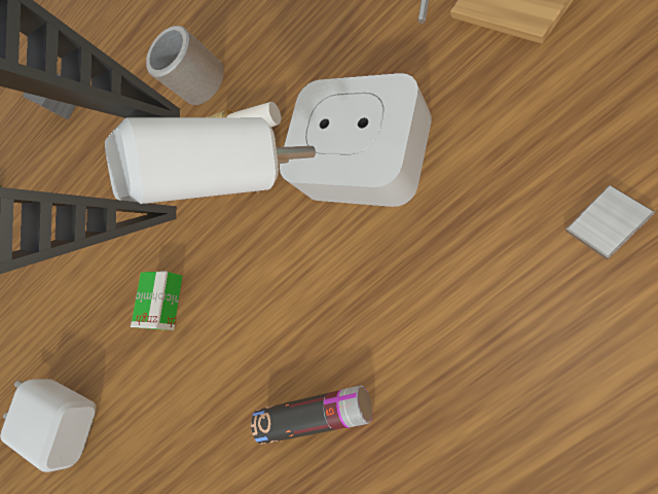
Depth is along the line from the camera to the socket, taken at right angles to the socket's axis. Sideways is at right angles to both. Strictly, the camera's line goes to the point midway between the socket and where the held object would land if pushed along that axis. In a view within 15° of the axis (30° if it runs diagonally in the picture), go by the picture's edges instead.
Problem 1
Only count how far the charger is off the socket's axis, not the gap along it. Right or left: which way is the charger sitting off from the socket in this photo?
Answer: left
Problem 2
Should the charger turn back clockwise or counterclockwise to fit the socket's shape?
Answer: clockwise
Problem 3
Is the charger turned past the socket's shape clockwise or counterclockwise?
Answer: counterclockwise
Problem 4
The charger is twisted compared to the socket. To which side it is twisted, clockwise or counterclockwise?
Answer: Counterclockwise
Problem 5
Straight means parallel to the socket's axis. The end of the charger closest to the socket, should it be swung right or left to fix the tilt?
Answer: It should be swung left.
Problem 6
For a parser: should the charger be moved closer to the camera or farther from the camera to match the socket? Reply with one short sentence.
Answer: It should be moved farther from the camera.
